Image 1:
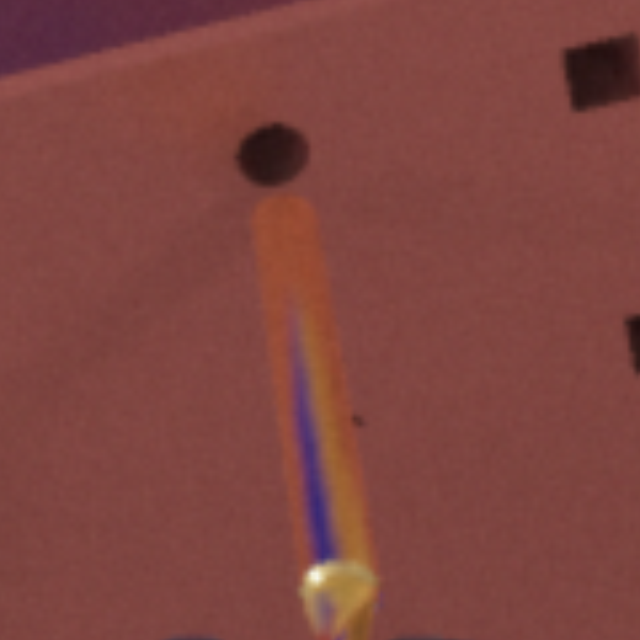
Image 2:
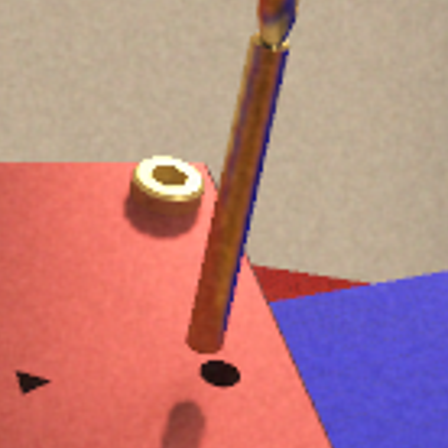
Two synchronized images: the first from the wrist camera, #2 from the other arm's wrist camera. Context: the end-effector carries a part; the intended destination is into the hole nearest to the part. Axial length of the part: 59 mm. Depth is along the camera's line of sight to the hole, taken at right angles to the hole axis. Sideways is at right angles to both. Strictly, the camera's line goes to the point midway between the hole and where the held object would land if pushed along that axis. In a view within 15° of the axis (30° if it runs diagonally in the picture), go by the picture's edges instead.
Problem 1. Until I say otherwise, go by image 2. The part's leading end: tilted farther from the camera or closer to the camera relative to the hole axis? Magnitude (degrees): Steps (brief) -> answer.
If it were straight, the part would be seen about 51° from end-on
It's seen about 61° from end-on
Its back end leans 61 - 51 = 10° farther from the camera, so its leading end points closer to the camera
So: closer, 10°
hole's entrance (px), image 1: [272, 155]
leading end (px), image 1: [284, 219]
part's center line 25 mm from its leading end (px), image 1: [339, 572]
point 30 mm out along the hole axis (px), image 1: [473, 593]
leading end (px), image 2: [203, 346]
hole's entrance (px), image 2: [219, 373]
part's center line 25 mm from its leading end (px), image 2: [266, 58]
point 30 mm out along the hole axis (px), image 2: [292, 57]
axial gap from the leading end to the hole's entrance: 2.6 mm
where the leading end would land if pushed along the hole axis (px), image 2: [198, 370]
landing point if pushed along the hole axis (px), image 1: [270, 187]

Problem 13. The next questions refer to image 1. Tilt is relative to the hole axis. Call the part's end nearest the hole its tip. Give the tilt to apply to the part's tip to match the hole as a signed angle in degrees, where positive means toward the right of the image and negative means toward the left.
-8°
